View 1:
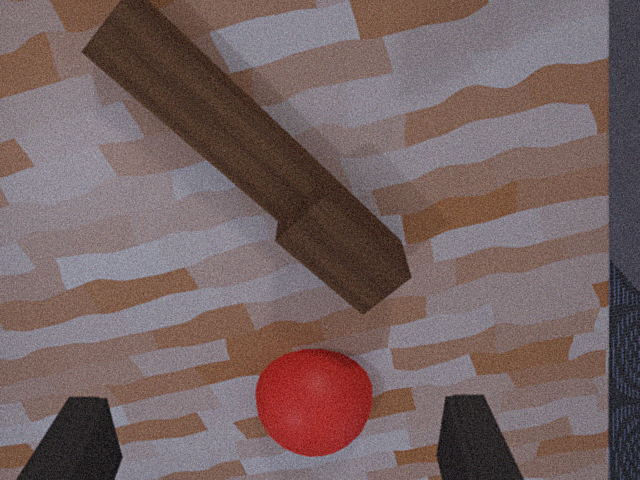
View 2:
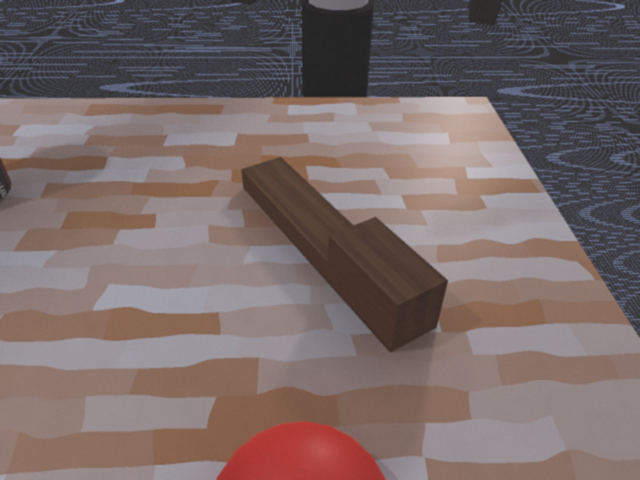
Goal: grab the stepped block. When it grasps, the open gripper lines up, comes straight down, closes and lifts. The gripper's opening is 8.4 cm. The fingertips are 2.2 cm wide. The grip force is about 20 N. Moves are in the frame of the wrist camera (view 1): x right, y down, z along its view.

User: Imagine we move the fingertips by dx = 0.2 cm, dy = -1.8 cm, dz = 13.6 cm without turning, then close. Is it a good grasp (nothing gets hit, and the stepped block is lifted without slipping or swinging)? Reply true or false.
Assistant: false
